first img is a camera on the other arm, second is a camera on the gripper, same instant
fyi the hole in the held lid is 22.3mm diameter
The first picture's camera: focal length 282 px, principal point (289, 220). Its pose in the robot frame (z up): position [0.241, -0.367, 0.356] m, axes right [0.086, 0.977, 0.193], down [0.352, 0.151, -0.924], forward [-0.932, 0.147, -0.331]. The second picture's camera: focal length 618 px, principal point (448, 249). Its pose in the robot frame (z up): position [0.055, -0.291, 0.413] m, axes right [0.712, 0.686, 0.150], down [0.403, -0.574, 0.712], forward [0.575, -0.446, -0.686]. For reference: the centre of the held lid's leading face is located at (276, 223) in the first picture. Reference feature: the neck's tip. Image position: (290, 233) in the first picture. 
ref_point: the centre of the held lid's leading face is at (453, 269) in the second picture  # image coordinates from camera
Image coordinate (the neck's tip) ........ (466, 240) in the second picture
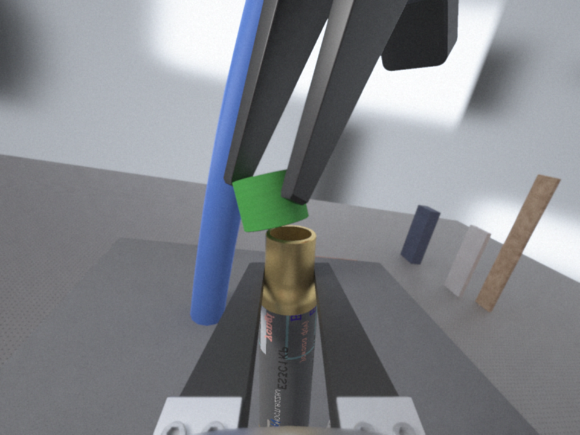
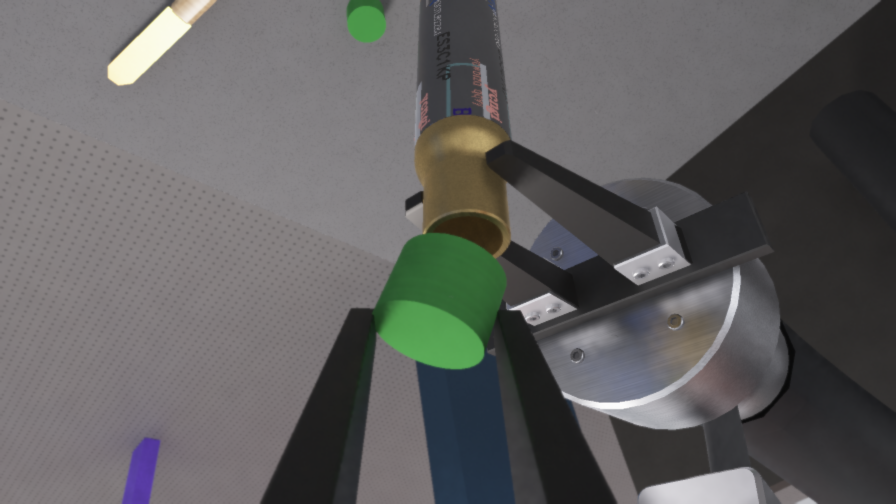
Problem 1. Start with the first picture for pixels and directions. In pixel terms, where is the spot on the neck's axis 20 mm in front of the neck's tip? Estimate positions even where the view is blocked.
(292, 183)
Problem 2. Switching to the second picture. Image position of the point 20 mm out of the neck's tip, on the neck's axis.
(469, 314)
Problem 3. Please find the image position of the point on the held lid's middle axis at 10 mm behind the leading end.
(439, 304)
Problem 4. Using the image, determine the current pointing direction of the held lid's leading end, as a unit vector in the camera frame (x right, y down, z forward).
[0.31, -0.75, 0.59]
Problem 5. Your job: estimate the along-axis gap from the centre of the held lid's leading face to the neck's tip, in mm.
4.4 mm
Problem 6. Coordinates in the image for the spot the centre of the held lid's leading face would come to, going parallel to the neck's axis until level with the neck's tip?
(453, 254)
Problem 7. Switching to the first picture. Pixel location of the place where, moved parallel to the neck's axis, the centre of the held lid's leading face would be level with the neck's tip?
(276, 234)
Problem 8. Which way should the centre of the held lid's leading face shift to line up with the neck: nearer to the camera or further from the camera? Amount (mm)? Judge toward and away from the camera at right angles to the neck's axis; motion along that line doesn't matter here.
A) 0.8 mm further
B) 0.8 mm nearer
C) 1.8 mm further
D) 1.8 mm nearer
C
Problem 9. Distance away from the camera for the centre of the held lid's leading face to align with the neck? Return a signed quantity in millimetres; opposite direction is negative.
1.8
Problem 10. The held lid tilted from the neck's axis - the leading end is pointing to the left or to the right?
Right
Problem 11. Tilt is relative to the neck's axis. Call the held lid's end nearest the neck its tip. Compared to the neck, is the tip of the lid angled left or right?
Right.
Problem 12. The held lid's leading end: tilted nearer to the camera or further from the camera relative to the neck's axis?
Nearer
